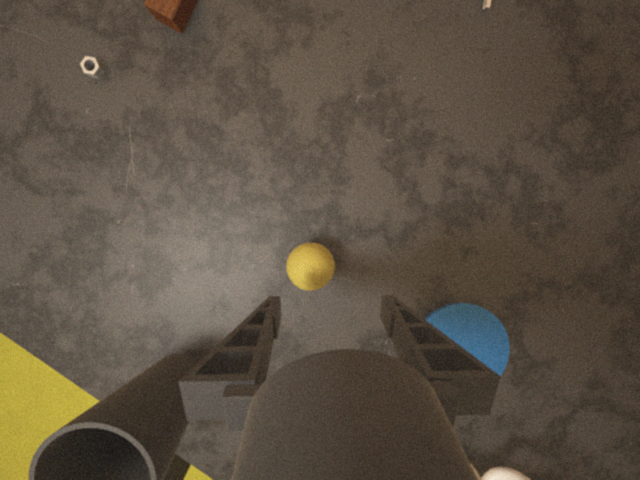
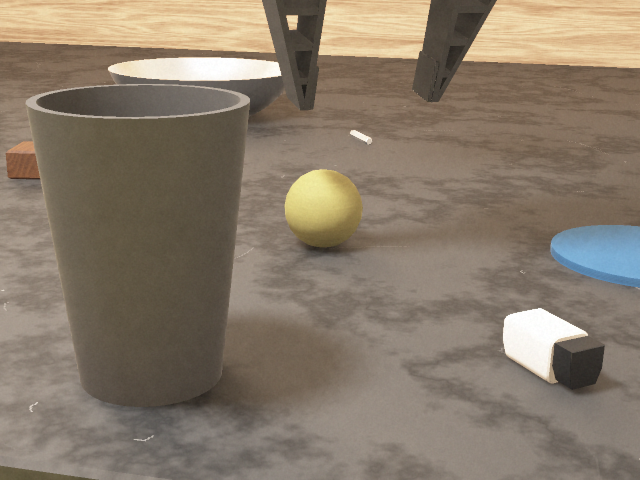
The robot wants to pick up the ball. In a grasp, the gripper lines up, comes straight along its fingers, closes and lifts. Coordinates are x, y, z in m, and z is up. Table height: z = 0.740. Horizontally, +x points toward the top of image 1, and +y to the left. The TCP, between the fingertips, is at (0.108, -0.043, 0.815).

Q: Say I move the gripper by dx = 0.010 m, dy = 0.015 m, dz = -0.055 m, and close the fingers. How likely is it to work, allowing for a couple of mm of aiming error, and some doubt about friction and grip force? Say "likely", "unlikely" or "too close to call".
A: likely

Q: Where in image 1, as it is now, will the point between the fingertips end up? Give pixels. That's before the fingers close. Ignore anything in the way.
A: (308, 271)

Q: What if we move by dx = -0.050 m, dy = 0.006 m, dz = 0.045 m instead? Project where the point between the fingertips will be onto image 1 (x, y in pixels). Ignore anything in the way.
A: (324, 445)

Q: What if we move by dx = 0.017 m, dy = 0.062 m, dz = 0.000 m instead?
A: (228, 278)

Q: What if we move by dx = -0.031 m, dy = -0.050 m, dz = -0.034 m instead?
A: (394, 332)

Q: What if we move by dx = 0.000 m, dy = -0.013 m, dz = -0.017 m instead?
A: (349, 297)

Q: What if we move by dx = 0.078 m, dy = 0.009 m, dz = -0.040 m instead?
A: (315, 185)

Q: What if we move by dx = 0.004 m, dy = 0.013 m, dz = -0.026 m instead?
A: (311, 288)

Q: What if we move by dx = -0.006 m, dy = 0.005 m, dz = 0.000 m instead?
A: (323, 316)

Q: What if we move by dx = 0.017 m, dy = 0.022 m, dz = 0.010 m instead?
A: (293, 283)
